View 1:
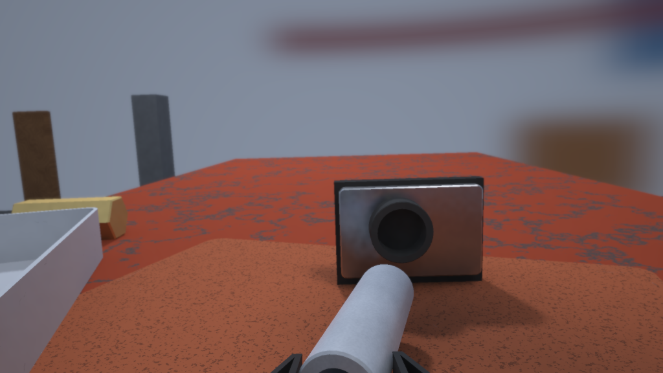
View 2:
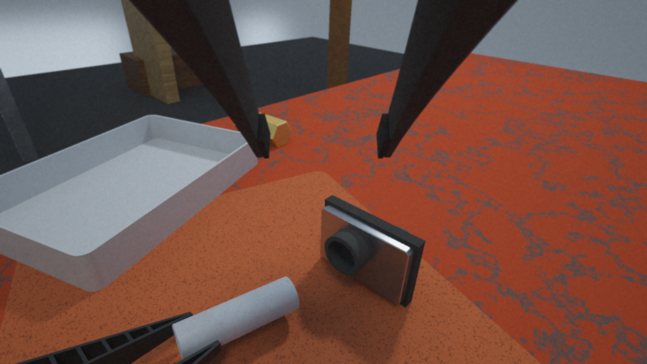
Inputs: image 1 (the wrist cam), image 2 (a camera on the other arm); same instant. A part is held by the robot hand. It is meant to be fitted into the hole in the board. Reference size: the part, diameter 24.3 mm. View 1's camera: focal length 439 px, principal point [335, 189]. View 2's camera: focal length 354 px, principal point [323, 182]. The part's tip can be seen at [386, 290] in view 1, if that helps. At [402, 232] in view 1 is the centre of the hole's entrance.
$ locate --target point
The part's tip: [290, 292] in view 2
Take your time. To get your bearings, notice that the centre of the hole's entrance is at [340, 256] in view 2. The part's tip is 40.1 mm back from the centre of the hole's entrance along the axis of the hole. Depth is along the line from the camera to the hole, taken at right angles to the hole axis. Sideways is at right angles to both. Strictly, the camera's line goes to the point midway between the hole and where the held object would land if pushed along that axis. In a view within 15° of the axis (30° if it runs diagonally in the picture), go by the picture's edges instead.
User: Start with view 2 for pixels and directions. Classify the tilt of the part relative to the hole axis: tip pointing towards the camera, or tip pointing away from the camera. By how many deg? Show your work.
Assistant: If it were straight, the part would be seen about 63° from end-on
It's seen about 71° from end-on
Its tail end leans 71 - 63 = 8° away from the camera, so its tip points towards the camera
Answer: 8° towards
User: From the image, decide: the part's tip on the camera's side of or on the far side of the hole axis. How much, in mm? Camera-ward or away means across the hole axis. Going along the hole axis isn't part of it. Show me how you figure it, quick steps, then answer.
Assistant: View 2: tip at [290, 292], hole at [340, 256]
View 1: tip at [386, 290], hole at [402, 232]
Let g be the gap along the axis, d the offset away from view 2's camera, and s the offset downward in view 2
s ≈ -2.0 mm
In view 2 it looks 44.2 mm out along the axis: 0.8 g + 0.6 d = 44.2
In view 1 it looks -18.7 mm across the axis (right is positive): -0.87 d + 0.49 s = -18.7
Solving: g = 40.0 mm, d = 20.4 mm
Answer: 20.4 mm to the far side
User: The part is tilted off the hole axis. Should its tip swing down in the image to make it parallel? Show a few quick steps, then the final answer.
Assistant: Tip at [290, 292]
50 mm back along its center line: [223, 323]
If it were straight, that would be at [233, 338]
The difference has a component of 18.4 px up in the image
At about 1.59 px/mm, that's 18.4 / 1.59 = 11.6 mm
Its tail end leans asin(11.6 / 50) = 13° that way, so its tip points down in the image
Answer: No
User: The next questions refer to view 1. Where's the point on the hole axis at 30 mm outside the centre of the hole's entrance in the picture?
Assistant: [411, 249]
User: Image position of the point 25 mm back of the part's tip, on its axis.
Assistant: [375, 313]
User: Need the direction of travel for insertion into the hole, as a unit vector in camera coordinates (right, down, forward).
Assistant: [0.01, -0.15, 0.99]
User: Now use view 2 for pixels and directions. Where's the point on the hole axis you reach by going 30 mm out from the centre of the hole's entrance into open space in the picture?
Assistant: [313, 278]
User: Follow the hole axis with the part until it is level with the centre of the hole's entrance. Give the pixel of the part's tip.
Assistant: [327, 263]
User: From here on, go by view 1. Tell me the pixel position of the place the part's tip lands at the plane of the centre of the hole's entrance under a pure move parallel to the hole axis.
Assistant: [378, 262]
